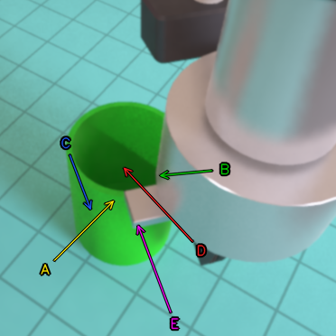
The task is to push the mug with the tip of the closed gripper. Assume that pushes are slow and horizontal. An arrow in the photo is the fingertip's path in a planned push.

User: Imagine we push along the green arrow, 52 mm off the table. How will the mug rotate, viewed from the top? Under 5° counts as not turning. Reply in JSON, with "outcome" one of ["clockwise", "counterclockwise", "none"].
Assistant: {"outcome": "none"}
